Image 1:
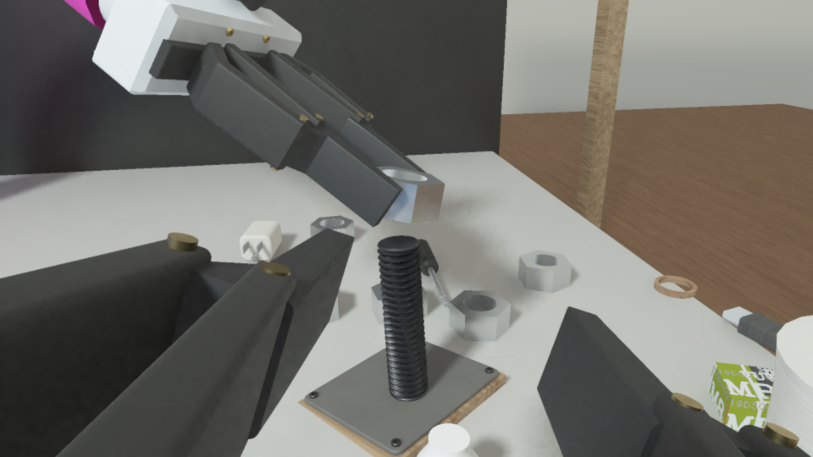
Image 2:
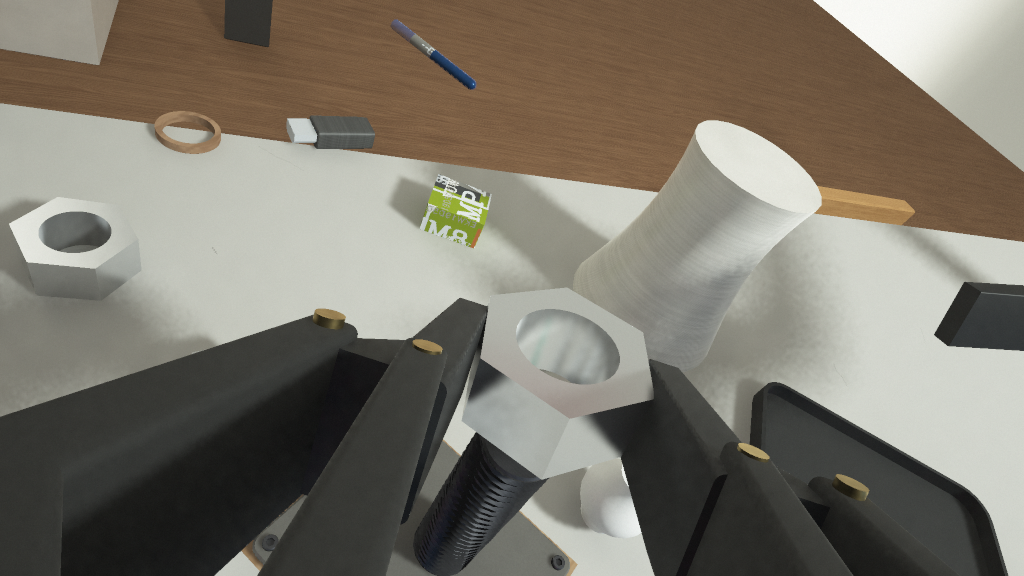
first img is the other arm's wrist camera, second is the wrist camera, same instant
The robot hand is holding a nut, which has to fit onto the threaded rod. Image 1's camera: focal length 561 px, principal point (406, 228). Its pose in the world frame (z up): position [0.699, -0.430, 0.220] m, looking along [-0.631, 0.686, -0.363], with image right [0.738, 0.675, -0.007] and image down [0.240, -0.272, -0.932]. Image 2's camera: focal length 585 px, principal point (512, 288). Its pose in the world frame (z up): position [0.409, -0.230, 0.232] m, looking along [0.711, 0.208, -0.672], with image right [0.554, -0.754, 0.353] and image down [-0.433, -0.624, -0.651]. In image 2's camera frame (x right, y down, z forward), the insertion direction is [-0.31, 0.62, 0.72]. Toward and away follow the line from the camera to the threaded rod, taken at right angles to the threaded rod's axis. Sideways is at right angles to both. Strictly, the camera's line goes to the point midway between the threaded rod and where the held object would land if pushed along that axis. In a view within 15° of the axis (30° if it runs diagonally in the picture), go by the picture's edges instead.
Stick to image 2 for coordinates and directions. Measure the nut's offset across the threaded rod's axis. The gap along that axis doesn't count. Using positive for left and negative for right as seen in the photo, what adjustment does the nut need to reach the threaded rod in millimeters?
-1 mm

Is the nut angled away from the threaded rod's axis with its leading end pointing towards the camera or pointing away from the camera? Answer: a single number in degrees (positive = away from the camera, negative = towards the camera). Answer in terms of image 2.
-9

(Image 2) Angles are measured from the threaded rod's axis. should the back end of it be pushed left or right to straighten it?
right

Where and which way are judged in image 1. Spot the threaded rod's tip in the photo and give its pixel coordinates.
(398, 242)

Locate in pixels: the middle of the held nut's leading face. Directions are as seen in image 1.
(398, 212)

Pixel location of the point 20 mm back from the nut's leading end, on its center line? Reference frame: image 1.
(404, 175)

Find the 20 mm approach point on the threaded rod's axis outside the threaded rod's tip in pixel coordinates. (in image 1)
(395, 206)

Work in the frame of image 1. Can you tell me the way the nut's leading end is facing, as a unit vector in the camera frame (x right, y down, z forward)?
[-0.16, 0.95, 0.27]

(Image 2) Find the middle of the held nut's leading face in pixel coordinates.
(543, 404)

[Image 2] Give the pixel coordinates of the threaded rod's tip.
(523, 438)

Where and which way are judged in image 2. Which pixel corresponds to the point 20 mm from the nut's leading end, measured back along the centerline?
(567, 345)

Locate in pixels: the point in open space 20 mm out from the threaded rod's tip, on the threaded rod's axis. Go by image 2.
(550, 402)

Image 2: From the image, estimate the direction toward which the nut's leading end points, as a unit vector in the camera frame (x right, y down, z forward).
[-0.25, 0.78, 0.58]

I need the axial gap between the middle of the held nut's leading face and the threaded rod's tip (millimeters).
17 mm

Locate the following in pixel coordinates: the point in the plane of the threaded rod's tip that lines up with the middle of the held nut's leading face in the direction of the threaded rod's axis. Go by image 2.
(521, 434)

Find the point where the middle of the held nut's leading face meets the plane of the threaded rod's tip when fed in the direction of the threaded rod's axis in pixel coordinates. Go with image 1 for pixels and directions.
(400, 241)

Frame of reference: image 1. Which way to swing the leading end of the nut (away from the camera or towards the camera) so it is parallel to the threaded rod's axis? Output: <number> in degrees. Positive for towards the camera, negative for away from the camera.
-2

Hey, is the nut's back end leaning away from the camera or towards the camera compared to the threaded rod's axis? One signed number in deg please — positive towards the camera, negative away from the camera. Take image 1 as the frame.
-2

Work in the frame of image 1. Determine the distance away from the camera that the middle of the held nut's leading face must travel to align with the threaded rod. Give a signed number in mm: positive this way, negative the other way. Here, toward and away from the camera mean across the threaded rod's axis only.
0
